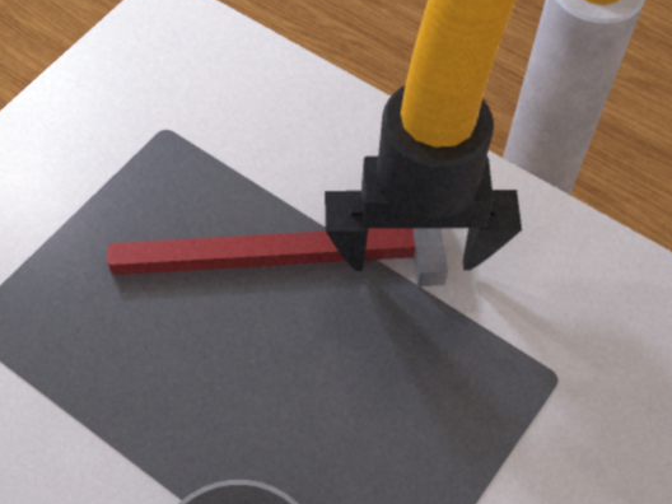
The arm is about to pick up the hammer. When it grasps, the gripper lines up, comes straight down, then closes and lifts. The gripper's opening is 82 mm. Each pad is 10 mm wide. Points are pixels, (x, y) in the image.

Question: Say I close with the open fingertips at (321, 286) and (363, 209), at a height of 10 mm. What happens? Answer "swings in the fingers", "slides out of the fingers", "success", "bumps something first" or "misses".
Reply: swings in the fingers
